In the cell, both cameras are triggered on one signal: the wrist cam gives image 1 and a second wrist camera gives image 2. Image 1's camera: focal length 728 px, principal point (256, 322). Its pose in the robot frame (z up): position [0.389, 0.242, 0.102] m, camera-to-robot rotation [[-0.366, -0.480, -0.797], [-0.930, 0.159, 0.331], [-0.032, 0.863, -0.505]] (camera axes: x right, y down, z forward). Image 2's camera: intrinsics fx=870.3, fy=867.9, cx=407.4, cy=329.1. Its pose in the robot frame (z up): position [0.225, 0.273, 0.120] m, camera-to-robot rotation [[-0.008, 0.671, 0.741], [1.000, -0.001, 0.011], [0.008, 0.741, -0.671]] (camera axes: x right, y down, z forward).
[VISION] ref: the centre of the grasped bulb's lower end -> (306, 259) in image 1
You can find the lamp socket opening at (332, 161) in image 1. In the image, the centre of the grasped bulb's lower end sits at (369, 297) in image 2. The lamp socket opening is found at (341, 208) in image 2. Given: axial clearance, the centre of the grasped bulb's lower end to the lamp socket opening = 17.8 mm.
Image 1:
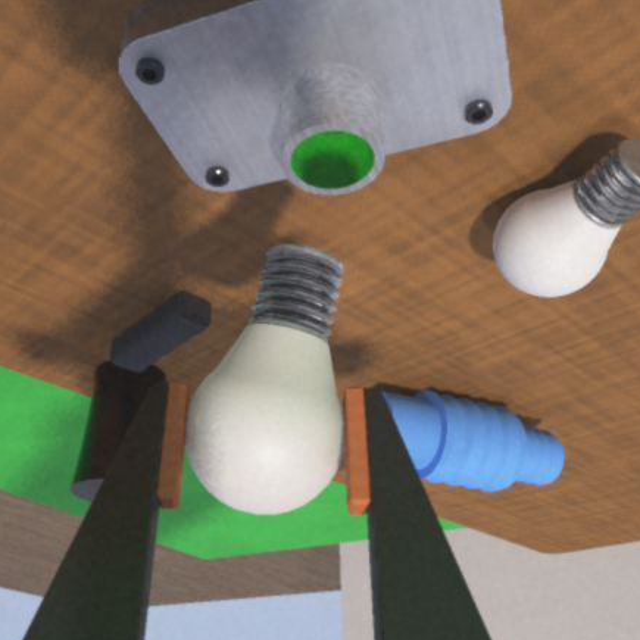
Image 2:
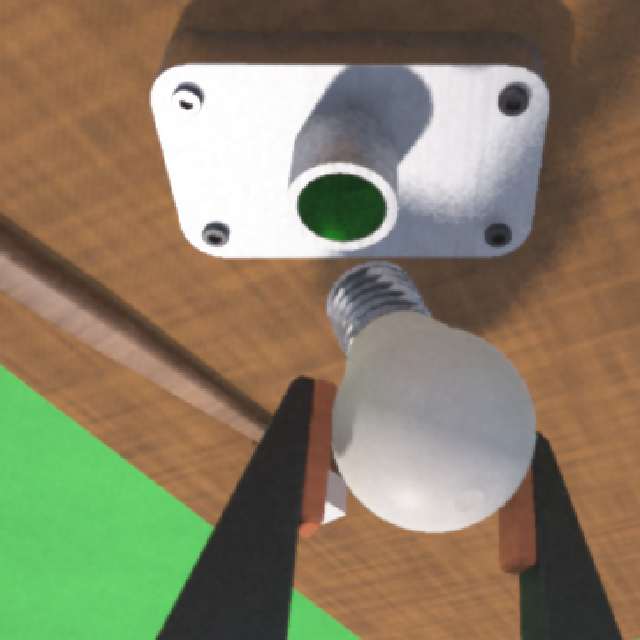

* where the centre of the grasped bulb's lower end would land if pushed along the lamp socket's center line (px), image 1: (305, 167)
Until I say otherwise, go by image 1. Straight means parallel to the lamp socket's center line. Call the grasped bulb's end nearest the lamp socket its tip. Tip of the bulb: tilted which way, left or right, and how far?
13° to the right
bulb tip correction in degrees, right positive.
-13
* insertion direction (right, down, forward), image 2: [-0.01, -0.74, 0.67]
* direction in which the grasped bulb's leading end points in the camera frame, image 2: [-0.30, -0.58, 0.76]
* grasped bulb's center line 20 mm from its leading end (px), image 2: (416, 394)
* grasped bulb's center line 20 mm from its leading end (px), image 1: (274, 392)
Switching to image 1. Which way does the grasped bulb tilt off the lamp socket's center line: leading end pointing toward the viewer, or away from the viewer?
toward
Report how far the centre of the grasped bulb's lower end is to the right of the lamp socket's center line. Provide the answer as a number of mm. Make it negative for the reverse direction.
-4.2
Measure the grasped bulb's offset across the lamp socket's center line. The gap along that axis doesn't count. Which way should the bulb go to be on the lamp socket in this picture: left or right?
right
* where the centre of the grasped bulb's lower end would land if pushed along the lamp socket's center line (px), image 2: (372, 209)
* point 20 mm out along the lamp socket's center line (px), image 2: (335, 309)
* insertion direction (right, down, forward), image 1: [0.03, -0.86, 0.50]
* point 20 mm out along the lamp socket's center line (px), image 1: (335, 267)
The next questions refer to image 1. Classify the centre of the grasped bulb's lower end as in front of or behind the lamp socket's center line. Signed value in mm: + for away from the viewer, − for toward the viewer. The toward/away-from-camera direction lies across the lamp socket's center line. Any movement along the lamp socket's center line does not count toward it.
1.2
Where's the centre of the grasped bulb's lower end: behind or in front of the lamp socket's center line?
behind
